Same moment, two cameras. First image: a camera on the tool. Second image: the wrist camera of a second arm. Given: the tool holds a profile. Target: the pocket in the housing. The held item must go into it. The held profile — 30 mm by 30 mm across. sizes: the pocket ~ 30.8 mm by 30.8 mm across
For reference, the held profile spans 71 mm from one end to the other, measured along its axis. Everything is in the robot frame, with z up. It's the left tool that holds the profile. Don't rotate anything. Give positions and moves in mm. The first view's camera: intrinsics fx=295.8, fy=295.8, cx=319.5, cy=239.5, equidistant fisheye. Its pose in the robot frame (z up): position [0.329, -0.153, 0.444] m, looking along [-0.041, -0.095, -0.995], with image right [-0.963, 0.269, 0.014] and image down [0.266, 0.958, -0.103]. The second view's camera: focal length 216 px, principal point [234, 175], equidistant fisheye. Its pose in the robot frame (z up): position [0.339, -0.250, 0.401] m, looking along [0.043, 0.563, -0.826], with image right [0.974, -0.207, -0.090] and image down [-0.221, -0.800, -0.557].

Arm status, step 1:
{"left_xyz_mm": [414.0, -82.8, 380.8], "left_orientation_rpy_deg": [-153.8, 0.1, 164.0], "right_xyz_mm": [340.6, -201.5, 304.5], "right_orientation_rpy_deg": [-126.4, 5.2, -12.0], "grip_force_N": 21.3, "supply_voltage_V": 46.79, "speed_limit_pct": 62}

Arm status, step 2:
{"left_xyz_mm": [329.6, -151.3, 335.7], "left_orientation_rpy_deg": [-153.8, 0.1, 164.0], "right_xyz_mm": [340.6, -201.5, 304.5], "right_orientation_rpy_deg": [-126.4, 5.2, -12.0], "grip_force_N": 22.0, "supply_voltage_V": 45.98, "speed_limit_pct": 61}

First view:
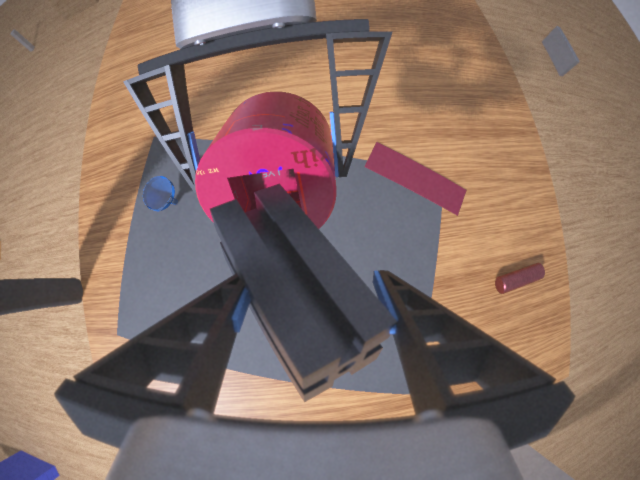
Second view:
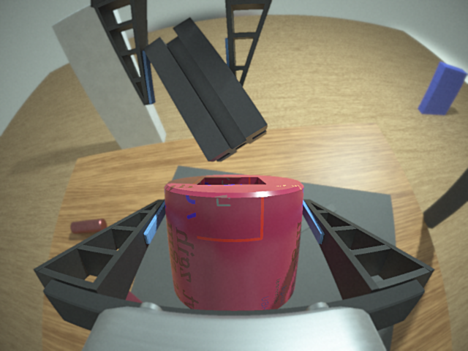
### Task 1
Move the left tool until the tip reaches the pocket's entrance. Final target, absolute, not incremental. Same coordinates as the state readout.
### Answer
[321.5, -162.1, 323.9]
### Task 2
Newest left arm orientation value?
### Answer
[-153.8, 0.1, 164.0]
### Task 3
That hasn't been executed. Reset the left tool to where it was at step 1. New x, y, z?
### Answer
[414.0, -82.8, 380.8]
